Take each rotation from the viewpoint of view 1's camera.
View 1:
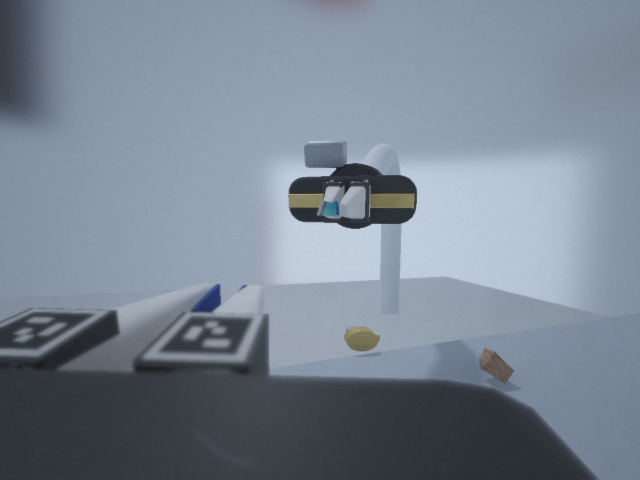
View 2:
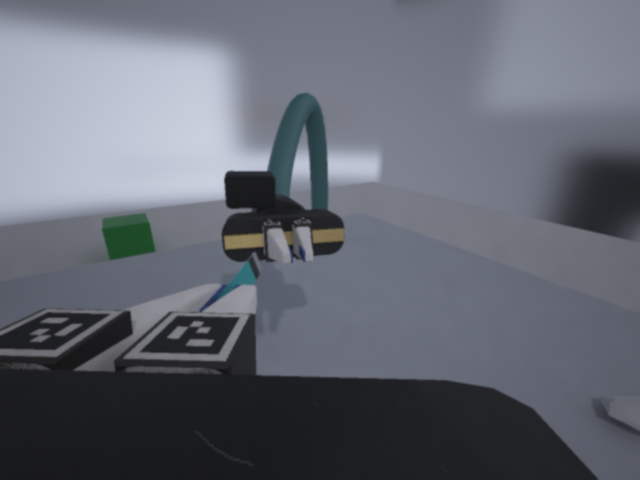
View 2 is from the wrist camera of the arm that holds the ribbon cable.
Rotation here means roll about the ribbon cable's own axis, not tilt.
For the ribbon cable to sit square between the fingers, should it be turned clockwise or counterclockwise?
counterclockwise
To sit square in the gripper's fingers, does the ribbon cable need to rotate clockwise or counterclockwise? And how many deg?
18.5° counterclockwise
